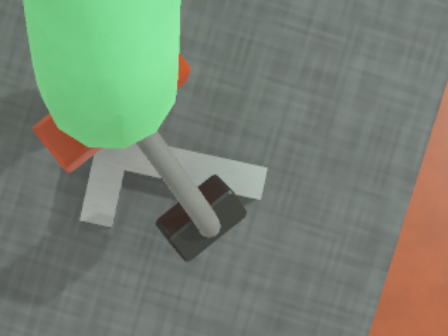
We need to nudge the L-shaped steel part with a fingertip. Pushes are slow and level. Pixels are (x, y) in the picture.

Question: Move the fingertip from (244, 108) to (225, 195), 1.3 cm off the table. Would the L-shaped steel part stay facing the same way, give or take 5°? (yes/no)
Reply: no

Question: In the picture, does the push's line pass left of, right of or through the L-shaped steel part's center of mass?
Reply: Right of it

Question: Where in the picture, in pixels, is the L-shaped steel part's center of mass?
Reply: (159, 173)

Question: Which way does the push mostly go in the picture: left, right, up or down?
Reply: down
